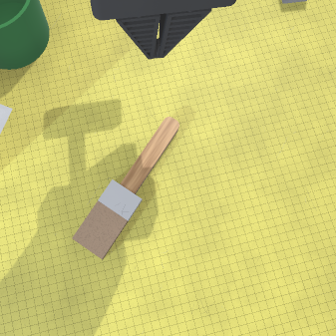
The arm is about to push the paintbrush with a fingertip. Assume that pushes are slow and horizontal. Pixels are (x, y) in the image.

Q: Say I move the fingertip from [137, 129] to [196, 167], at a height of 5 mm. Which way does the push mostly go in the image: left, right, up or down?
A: right

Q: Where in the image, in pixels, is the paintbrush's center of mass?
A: [126, 191]

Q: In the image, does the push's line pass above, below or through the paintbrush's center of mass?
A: Above it

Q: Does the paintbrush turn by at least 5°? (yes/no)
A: yes
